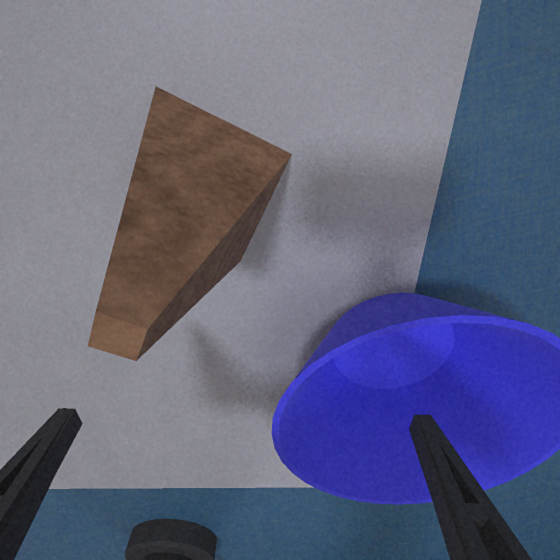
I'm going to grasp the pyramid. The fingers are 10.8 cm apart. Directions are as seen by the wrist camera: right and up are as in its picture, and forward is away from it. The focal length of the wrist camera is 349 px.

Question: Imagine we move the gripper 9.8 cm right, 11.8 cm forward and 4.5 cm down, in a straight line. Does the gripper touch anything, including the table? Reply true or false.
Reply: true
